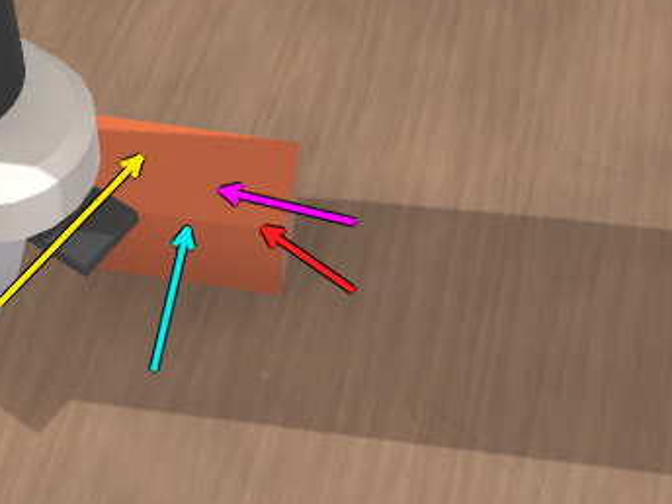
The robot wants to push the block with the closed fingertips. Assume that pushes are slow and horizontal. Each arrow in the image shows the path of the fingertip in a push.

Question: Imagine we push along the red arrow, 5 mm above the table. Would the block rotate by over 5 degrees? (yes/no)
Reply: yes
